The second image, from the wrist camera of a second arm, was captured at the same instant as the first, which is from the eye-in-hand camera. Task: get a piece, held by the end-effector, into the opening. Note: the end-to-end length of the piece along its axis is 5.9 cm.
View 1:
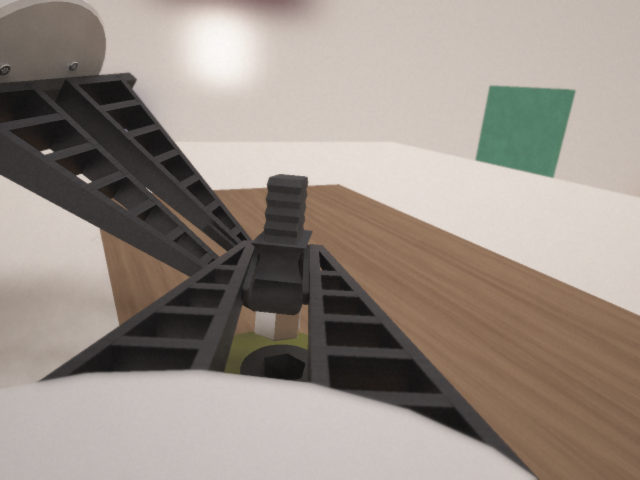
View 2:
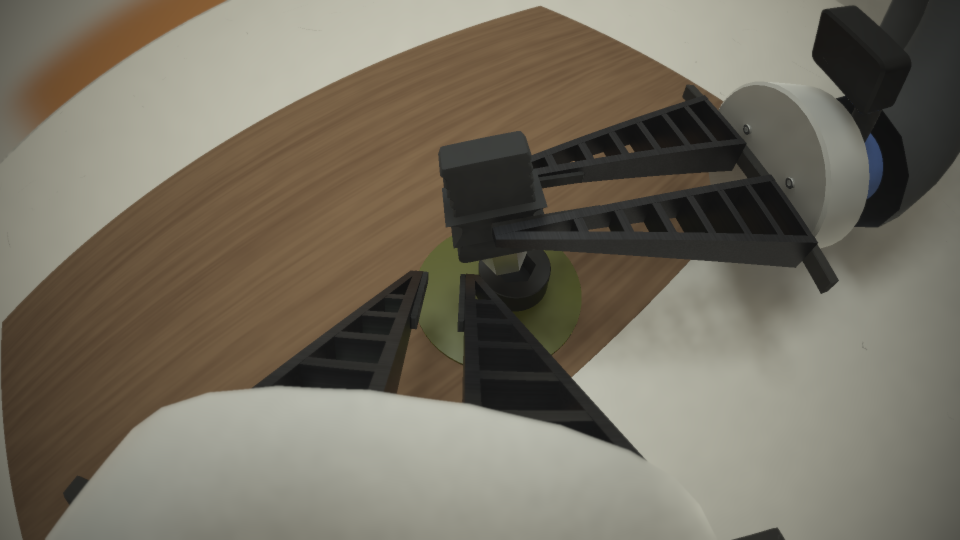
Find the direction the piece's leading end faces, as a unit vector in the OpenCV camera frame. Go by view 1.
[-0.09, 0.98, 0.20]
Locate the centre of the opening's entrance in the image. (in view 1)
(282, 367)
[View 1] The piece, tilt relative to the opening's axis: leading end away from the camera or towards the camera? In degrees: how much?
Towards, 8 deg
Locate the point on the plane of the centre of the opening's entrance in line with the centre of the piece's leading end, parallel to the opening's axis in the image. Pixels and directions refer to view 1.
(276, 358)
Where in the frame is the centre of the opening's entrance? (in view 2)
(514, 265)
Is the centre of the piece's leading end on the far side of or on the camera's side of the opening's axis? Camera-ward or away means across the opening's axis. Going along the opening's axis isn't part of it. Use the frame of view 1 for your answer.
Far side
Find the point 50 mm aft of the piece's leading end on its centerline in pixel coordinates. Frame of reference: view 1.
(287, 201)
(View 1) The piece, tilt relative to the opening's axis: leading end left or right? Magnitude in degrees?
Left, 2 deg
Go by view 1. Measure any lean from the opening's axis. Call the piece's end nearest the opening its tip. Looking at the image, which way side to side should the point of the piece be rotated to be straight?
Right
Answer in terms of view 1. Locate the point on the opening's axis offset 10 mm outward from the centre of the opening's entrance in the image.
(283, 344)
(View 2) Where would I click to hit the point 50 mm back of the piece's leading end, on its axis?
(487, 169)
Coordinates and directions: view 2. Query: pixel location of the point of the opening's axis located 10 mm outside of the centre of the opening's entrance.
(516, 252)
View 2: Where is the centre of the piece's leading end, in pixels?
(504, 257)
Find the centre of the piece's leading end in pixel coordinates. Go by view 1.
(277, 331)
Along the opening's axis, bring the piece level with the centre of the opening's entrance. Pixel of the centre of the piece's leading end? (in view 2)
(504, 273)
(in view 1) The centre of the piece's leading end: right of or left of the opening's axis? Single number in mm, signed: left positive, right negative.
2.6
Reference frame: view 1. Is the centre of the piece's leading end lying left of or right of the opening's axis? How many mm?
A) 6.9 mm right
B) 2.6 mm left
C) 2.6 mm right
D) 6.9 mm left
B
